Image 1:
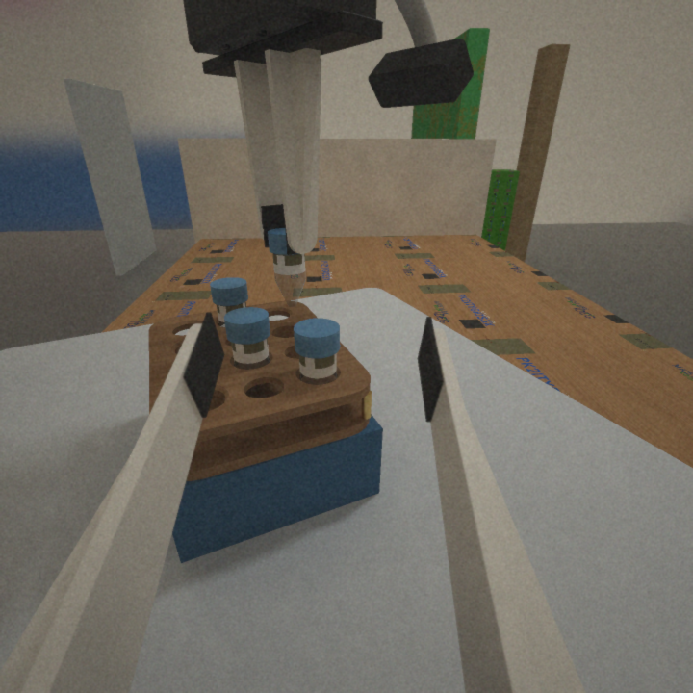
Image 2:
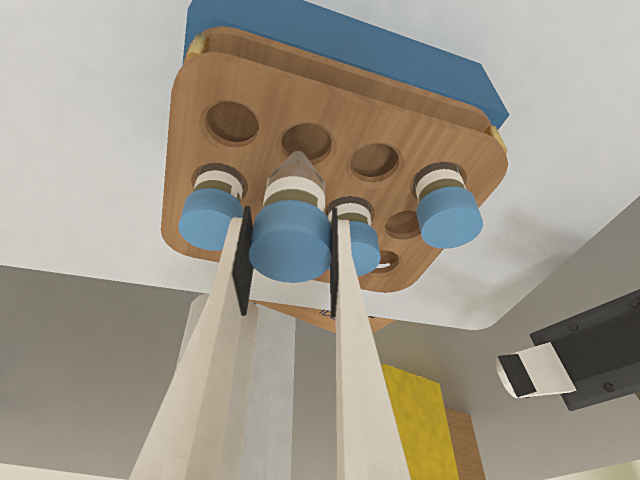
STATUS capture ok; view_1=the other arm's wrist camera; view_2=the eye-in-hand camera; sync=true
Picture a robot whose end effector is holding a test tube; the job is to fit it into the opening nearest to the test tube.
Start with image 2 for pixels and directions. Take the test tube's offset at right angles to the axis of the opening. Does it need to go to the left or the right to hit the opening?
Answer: right
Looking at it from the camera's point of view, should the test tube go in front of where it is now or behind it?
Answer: behind
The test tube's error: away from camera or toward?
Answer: Toward the camera.
